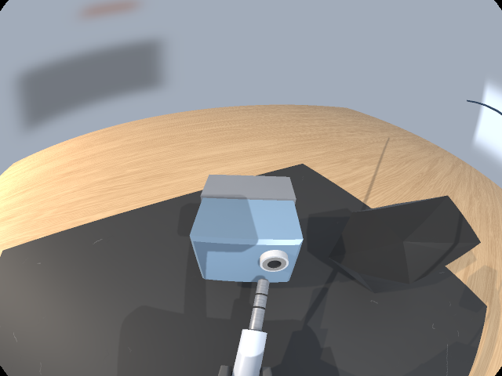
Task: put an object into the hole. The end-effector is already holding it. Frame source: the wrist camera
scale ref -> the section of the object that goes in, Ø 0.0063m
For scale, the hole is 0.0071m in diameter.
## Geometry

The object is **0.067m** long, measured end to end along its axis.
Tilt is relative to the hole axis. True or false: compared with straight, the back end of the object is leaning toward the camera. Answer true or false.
false
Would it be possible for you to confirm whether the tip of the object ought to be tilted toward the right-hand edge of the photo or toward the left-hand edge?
It ought to be tilted toward the left-hand edge.
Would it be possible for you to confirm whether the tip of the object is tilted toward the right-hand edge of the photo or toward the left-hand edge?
It is tilted toward the right-hand edge.
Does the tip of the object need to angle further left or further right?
Further left
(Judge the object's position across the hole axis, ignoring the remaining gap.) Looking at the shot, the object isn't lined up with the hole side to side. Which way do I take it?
Right
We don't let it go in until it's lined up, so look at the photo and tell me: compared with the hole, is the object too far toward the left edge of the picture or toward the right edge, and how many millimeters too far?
Toward the left edge, 5.8 mm
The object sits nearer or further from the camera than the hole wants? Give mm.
Further, 14.6 mm.
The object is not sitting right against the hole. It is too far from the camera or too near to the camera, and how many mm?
Too far from the camera, by 14.6 mm.
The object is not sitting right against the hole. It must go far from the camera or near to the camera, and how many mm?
Near to the camera, by 14.6 mm.
